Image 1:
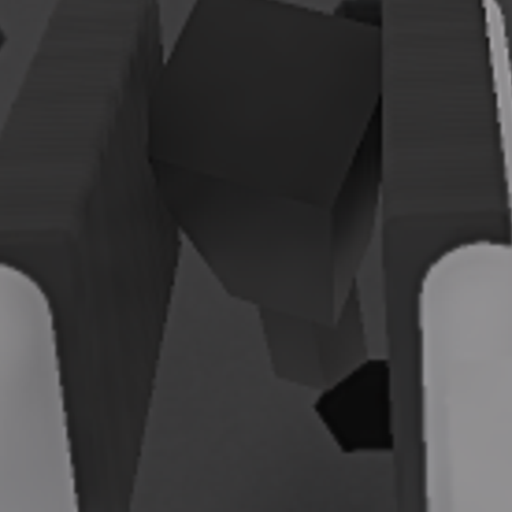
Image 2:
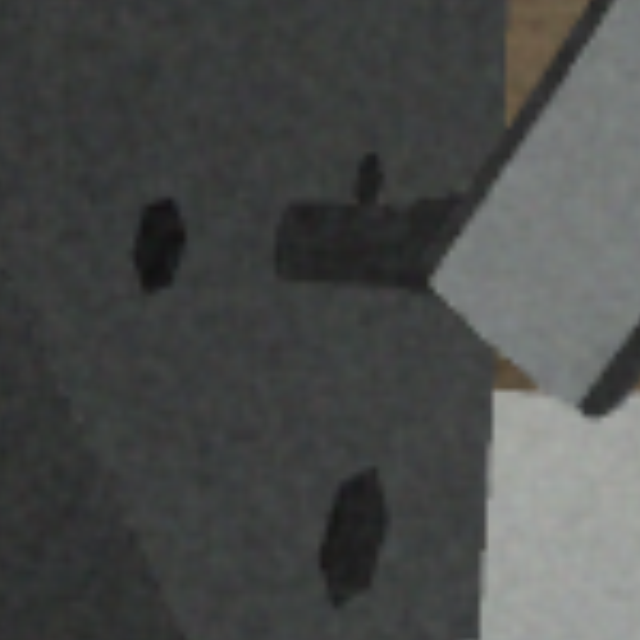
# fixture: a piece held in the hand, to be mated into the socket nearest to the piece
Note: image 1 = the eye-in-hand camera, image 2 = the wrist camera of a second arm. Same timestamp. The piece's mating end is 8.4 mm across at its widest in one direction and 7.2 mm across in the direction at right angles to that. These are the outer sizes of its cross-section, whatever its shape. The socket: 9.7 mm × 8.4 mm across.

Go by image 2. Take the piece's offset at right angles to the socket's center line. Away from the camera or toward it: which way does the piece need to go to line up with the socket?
toward
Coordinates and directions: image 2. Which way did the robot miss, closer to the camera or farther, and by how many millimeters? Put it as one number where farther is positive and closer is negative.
+3.3 mm
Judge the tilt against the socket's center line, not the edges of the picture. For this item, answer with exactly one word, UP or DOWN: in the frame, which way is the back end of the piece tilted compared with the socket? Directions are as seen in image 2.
UP
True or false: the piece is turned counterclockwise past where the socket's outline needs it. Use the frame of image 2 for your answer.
False
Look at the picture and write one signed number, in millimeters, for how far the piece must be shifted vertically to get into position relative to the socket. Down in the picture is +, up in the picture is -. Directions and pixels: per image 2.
+1.7 mm
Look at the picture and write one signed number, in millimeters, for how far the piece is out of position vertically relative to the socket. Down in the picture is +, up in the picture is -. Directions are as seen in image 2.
-1.7 mm
